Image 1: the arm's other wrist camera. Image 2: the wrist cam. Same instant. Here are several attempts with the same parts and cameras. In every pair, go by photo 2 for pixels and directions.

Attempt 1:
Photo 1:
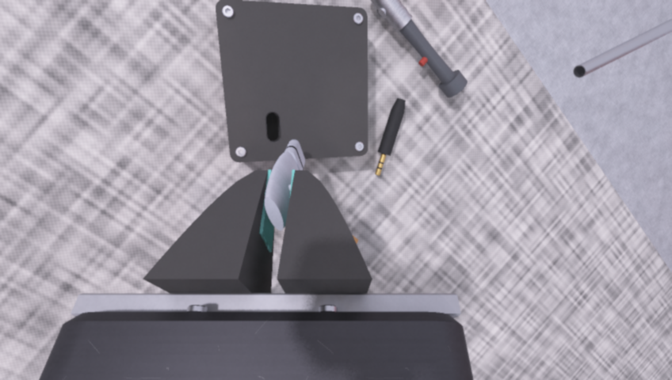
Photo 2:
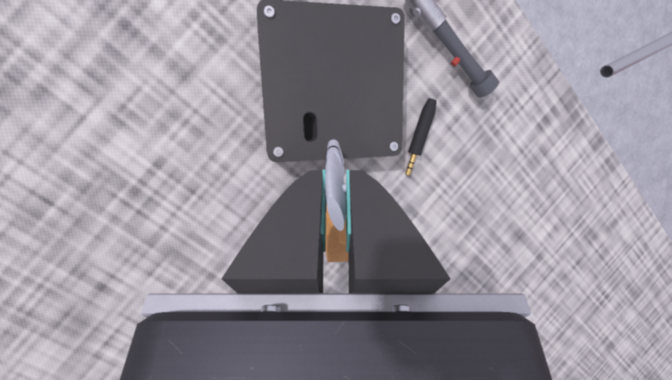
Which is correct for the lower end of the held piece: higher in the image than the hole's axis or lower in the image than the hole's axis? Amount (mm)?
lower, 12.0 mm
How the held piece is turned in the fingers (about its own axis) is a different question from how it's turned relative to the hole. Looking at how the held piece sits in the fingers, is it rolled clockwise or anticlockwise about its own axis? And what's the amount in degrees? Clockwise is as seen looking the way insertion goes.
anticlockwise, 17 deg
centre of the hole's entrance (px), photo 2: [310, 127]
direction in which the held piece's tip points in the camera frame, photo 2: [0.00, -0.42, 0.91]

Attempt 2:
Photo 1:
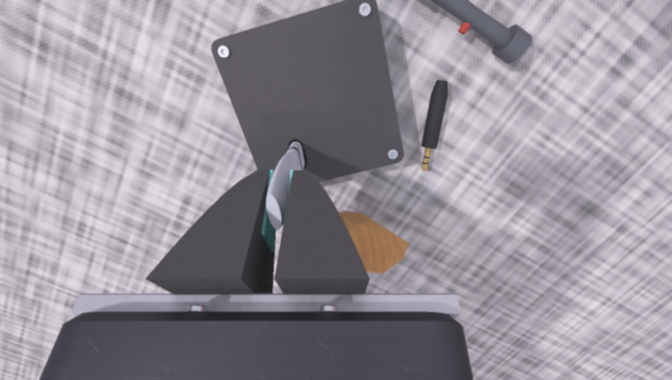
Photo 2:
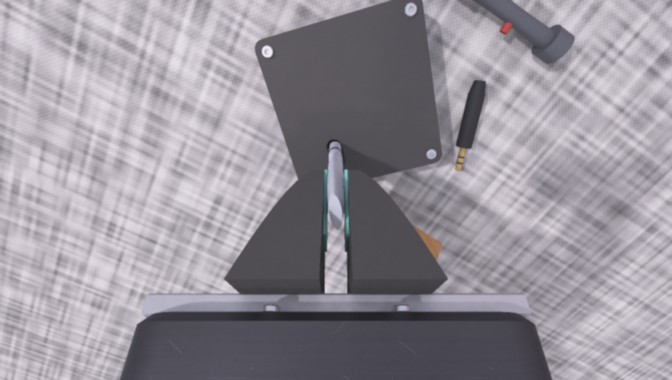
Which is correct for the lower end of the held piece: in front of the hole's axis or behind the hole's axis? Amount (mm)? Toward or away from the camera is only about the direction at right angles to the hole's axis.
in front, 0.5 mm
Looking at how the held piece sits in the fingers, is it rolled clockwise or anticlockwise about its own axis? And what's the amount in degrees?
anticlockwise, 8 deg
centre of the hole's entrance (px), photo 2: [336, 154]
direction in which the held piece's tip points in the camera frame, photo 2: [0.00, -0.39, 0.92]

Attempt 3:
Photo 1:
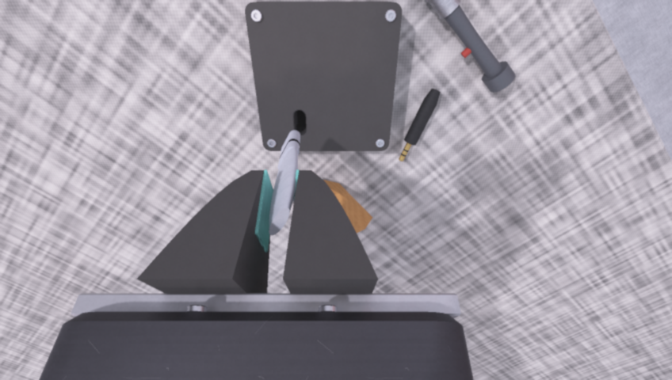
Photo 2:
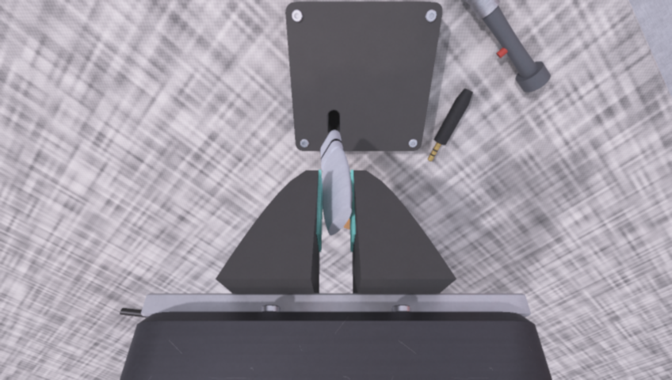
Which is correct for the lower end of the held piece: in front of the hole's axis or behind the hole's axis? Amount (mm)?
in front, 0.8 mm
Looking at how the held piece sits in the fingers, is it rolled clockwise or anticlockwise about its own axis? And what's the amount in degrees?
clockwise, 30 deg
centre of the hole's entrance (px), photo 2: [333, 123]
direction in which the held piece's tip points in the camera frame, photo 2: [-0.06, -0.53, 0.84]
